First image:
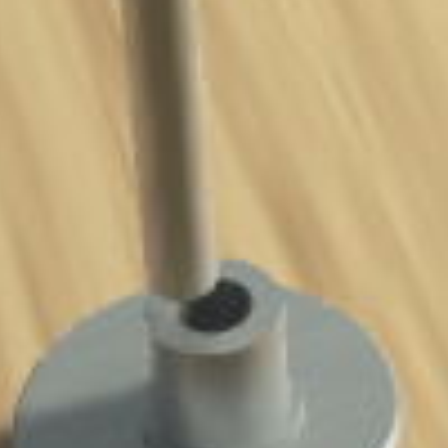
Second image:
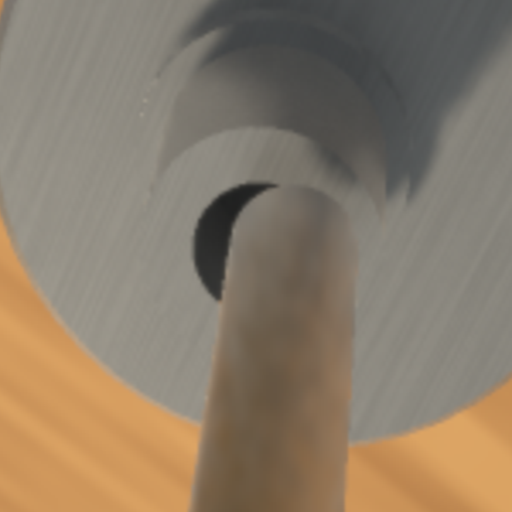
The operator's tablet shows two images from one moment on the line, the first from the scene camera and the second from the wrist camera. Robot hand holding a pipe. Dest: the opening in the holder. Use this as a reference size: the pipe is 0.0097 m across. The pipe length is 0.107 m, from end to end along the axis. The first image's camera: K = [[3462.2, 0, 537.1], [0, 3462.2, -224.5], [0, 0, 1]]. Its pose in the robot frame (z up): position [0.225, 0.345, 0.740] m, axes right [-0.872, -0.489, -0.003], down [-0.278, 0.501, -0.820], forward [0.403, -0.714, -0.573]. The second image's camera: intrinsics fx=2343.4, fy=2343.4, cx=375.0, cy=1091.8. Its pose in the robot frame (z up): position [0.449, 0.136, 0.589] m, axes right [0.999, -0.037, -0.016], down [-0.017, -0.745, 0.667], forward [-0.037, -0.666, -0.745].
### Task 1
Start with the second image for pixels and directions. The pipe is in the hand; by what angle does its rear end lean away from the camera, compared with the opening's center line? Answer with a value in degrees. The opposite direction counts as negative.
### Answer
0
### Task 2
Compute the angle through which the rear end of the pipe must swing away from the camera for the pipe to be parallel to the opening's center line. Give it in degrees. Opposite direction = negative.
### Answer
0
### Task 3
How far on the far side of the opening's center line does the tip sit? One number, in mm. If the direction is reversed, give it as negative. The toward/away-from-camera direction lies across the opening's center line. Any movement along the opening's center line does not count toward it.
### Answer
-3.1
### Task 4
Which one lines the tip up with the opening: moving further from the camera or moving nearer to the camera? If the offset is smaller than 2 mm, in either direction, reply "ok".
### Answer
further
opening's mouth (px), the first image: (213, 305)
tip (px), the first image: (181, 276)
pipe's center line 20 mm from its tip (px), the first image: (172, 165)
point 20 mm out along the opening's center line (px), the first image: (204, 195)
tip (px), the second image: (294, 249)
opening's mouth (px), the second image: (261, 252)
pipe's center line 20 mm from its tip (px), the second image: (282, 364)
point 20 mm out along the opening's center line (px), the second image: (247, 363)
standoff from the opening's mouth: 6.1 mm
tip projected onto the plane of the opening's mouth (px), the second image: (297, 218)
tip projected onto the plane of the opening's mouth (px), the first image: (184, 309)
